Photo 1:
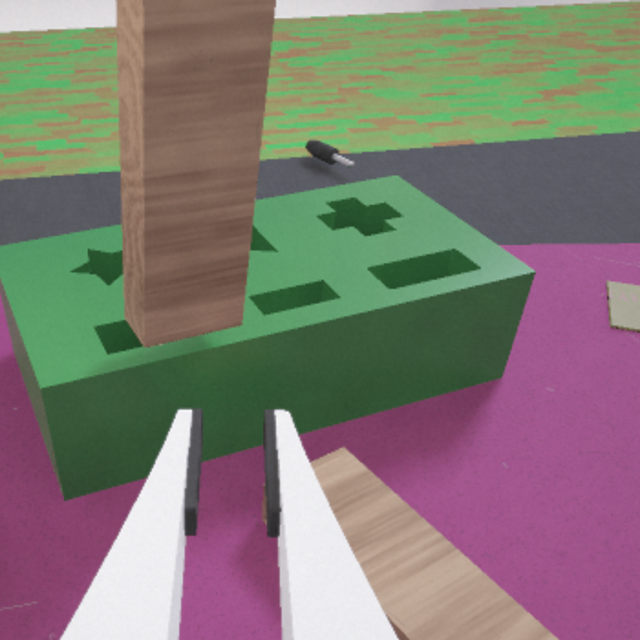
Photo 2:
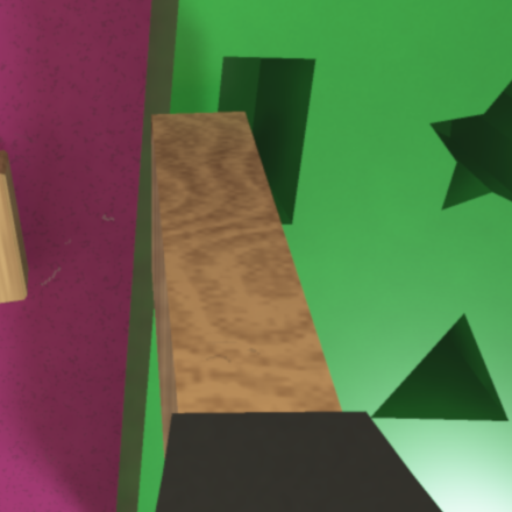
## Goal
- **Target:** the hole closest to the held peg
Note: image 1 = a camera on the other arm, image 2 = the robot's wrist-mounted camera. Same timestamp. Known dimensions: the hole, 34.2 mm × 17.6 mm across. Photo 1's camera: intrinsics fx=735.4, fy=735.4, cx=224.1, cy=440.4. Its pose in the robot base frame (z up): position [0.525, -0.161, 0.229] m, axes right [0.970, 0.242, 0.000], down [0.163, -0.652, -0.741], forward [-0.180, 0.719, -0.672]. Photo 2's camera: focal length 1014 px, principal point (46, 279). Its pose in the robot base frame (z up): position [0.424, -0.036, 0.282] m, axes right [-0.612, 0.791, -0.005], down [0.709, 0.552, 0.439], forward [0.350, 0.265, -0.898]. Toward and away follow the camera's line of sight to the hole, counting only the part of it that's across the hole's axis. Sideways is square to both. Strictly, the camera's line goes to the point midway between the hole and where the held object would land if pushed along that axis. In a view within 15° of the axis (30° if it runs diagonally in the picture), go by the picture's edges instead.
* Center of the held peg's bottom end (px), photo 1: (183, 323)
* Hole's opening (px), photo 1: (149, 329)
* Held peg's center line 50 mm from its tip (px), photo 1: (189, 172)
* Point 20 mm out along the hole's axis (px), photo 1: (145, 276)
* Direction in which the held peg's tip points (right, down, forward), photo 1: [-0.07, 0.72, 0.69]
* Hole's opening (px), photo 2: (259, 143)
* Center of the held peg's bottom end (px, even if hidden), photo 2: (196, 194)
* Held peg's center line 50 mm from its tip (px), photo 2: (219, 331)
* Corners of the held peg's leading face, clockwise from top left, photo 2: (155, 117), (239, 114), (233, 266), (155, 268)
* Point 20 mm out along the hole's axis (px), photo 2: (279, 179)
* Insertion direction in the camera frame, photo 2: [0.01, -0.44, 0.90]
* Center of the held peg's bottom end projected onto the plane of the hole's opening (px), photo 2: (190, 179)
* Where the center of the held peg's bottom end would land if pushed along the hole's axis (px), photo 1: (184, 344)
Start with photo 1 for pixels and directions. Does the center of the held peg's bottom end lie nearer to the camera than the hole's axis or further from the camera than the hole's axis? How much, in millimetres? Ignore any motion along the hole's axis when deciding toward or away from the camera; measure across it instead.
Nearer, 9.9 mm
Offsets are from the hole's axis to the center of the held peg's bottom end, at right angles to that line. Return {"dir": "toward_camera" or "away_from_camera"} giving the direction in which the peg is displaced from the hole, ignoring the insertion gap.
{"dir": "toward_camera"}
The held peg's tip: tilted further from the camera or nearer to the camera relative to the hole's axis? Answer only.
Further
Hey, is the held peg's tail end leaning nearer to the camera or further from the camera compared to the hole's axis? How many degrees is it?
Nearer, 2.0°
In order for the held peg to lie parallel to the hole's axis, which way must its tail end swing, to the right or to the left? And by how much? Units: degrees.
Left, 3.9°
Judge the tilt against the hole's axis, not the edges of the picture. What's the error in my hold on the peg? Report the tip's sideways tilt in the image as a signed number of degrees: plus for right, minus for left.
-3.9°
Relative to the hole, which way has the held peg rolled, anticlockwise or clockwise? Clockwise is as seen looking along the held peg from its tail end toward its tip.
Anticlockwise
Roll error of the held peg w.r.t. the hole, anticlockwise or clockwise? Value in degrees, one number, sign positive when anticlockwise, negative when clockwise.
4.5
